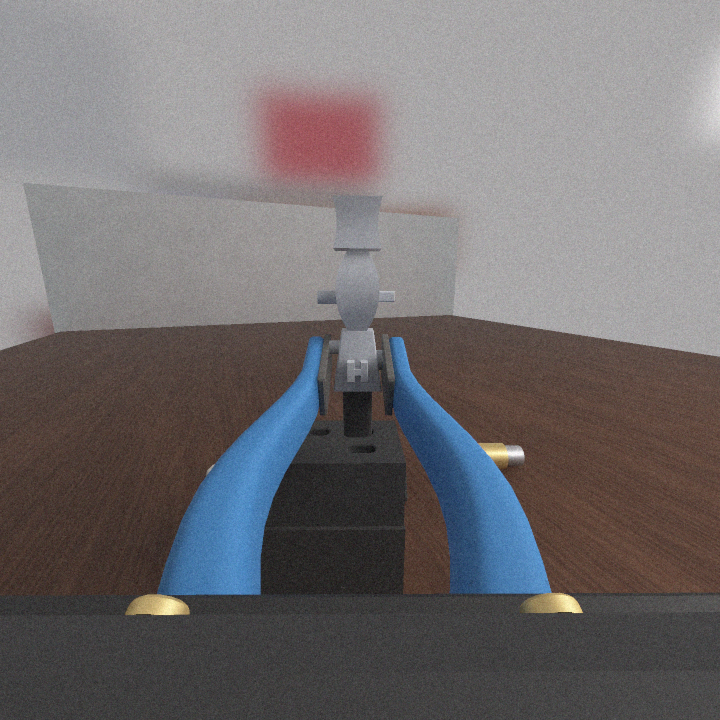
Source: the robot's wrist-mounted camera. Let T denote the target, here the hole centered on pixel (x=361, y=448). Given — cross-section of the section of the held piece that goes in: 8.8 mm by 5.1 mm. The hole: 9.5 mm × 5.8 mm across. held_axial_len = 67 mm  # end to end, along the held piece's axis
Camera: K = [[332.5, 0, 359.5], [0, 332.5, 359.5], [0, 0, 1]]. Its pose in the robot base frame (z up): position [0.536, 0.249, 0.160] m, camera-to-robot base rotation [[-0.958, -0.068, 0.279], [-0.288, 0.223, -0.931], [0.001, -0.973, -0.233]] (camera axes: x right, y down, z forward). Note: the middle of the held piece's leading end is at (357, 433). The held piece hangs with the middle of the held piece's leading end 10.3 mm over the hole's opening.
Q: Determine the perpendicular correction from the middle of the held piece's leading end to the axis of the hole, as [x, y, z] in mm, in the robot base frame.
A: [1.7, -10.1, 0.0]
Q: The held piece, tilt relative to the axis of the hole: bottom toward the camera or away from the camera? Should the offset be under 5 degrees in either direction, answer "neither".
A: neither
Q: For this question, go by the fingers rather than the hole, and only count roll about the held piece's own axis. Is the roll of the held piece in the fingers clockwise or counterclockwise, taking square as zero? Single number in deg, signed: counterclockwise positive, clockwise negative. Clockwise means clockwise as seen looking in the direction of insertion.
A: 0
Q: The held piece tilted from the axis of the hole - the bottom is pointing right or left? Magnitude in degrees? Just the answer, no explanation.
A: 0 degrees
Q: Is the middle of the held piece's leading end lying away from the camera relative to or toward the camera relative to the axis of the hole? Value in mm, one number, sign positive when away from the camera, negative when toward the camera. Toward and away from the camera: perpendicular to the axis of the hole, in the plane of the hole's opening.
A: -10.1
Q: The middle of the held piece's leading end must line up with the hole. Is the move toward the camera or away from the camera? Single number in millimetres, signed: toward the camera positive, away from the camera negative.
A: -10.1
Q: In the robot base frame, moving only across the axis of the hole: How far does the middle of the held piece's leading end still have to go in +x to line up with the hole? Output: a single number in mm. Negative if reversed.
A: 1.7
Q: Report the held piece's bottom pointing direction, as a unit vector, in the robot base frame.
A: [0.00, 0.00, -1.00]
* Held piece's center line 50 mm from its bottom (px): (357, 267)
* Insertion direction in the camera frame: [0.00, 0.97, 0.23]
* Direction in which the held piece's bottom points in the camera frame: [0.00, 0.97, 0.23]
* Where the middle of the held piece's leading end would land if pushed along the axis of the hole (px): (357, 463)
